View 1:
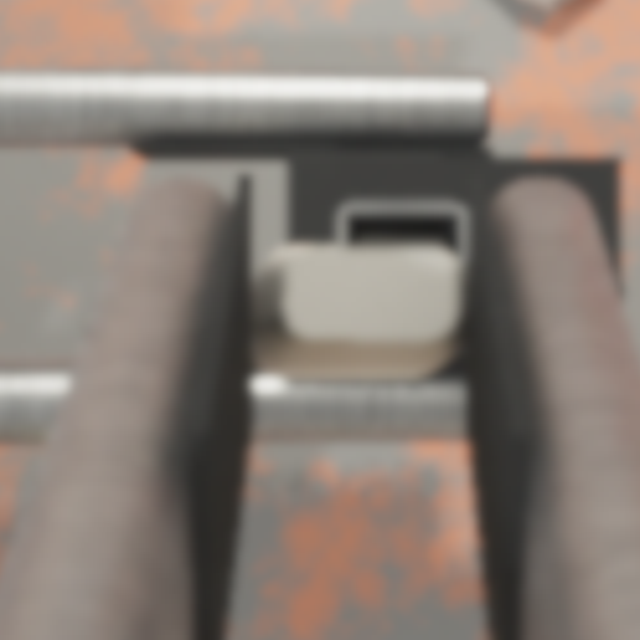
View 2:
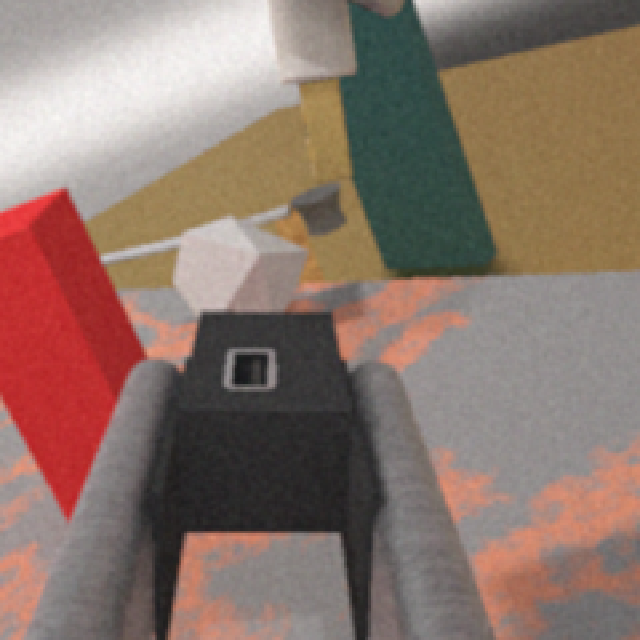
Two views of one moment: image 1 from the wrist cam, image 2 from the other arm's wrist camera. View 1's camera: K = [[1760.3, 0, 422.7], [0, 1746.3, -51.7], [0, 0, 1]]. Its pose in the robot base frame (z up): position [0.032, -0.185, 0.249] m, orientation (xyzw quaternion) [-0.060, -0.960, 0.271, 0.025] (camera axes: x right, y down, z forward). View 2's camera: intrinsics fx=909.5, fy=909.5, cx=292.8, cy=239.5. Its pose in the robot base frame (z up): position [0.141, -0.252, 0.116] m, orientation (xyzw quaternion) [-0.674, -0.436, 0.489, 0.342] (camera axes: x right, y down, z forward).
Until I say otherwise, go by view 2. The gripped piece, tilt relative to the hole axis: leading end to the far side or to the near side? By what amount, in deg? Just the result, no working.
near side, 4°

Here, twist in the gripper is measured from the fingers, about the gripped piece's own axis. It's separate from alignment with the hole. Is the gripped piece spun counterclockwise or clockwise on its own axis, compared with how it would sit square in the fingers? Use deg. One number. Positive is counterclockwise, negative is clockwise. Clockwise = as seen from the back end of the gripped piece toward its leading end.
1

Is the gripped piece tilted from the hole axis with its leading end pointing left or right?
right

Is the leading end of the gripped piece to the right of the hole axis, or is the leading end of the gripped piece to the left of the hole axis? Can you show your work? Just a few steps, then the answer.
Leading end at (331, 174), hole at (250, 368)
Gap along the axis ≈ 29.6 mm
Pushed straight in, it lands at (324, 392)
Its miss has a component of 74.0 px right
Scale that way ≈ 7.25 px/mm
Offset = 74.0 / 7.25 = 10.2 mm
=> right

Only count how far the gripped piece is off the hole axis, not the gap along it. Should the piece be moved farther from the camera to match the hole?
Yes

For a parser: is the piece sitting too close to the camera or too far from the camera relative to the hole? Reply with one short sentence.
It is too close to the camera.
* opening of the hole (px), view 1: (403, 234)
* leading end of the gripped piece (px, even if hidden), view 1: (334, 342)
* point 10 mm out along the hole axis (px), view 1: (408, 235)
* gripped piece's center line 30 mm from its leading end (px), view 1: (368, 296)
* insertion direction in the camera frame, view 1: [-0.06, 0.16, 0.99]
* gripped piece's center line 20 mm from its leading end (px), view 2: (306, 12)
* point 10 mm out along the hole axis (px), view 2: (251, 301)
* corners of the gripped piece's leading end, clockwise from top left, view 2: (311, 172), (345, 166), (352, 177), (315, 183)
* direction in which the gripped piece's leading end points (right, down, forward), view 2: [0.16, 0.97, 0.18]
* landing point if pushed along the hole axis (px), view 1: (330, 325)

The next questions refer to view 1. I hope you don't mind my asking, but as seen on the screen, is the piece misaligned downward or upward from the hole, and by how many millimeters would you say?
Downward, 10.0 mm

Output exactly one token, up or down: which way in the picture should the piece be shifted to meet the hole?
up
